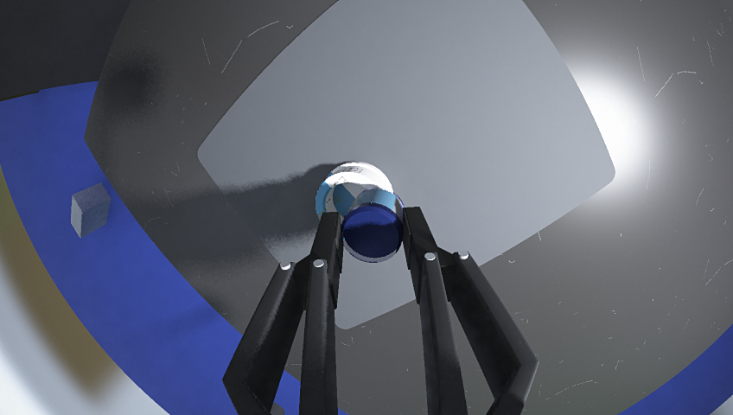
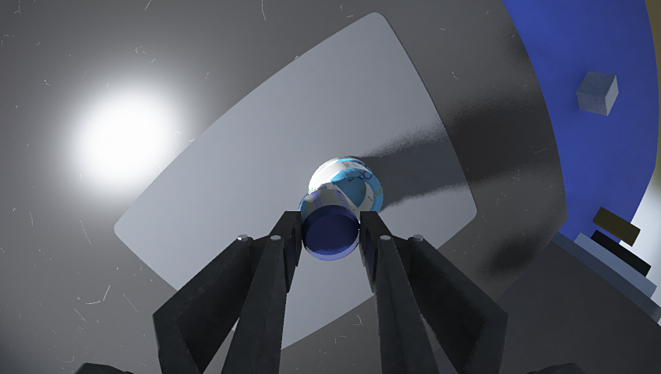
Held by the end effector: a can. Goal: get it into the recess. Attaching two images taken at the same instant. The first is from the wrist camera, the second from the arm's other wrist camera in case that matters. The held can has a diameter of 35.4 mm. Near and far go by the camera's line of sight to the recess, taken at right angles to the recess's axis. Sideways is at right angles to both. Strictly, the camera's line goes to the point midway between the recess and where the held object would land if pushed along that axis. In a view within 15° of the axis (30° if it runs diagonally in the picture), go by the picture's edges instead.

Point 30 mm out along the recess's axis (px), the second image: [363, 221]
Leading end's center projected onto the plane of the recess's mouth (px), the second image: [321, 205]
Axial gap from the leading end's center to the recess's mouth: 6 mm
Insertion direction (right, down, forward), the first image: [0.21, -0.36, 0.91]
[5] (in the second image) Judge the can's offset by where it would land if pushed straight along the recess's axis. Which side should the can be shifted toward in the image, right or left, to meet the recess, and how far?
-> Right, 20 mm
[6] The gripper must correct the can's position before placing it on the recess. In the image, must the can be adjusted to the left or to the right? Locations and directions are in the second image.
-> To the right
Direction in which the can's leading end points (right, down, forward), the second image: [-0.17, -0.36, 0.92]
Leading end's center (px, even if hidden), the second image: [323, 209]
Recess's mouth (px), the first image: [349, 208]
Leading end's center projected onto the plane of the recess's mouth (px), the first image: [380, 208]
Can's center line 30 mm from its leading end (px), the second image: [330, 230]
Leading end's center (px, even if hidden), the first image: [378, 211]
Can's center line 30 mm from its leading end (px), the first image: [372, 230]
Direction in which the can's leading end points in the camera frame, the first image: [0.16, -0.36, 0.92]
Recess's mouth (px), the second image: [350, 202]
